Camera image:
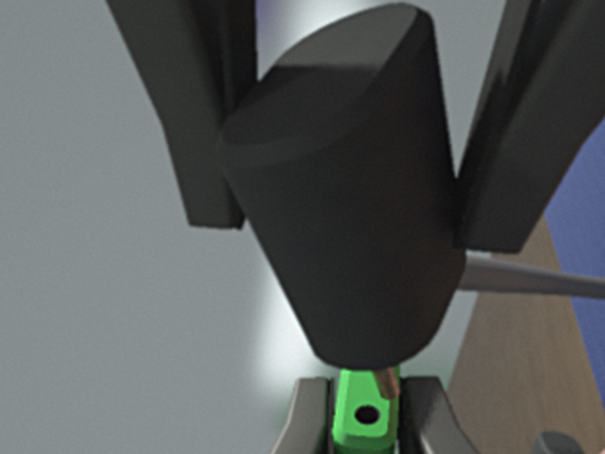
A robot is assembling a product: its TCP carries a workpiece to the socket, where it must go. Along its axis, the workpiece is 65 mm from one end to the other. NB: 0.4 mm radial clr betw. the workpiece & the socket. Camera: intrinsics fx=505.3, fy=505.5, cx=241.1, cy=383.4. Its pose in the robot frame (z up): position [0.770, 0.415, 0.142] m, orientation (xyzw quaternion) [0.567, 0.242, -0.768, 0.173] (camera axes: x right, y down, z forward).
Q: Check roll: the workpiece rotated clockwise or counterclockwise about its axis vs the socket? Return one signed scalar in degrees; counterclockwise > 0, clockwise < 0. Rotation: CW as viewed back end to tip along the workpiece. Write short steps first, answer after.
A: Across its tip, its midline runs from (396, 359) to (413, 361)
Matched to the socket, that would run from (395, 361) to (414, 359)
So it's rolled about 18° clockwise
So: -18
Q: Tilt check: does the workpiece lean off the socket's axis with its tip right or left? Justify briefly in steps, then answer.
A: Tip at (404, 360)
50 mm back along its center line: (345, 163)
If it were straight, that would be at (426, 140)
The difference has a component of 80.6 px left
At about 6.59 px/mm, that's 80.6 / 6.59 = 12.2 mm
Its back end leans asin(12.2 / 50) = 14° that way, so its tip points right
So: Right
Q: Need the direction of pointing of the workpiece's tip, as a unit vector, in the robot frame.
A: [-0.34, -0.88, -0.33]
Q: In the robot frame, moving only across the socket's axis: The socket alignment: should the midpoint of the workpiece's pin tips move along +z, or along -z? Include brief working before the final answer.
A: Move right ≈ -7.4 mm, along [-0.04, 0.11, -0.99]
Move farther from the camera ≈ -0.8 mm, along [-0.96, 0.28, 0.07]
z: -7.4 × -0.99 + -0.8 × 0.07 = 7.3 mm
So: +z
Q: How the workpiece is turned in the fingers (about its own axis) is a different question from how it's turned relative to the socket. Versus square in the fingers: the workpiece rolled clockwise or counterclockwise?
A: Clockwise
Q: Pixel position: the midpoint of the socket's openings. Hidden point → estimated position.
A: (370, 383)
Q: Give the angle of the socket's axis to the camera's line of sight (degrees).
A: 40
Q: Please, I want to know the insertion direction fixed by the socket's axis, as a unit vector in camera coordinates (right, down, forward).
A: [0.17, 0.65, 0.74]
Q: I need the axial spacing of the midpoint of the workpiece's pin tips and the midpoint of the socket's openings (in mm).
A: 7.9
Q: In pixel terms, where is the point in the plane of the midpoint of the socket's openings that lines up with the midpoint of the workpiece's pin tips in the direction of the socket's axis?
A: (402, 383)
